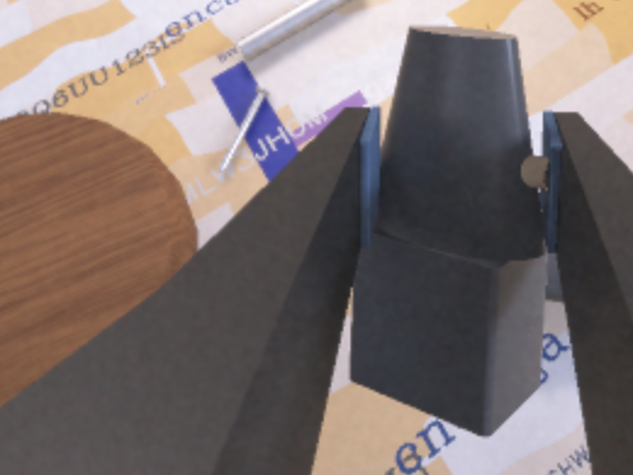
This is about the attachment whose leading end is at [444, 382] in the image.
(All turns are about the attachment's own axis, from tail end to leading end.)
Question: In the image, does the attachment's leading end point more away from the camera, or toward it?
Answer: Away

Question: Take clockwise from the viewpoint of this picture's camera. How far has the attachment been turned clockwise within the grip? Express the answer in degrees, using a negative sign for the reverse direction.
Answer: 32
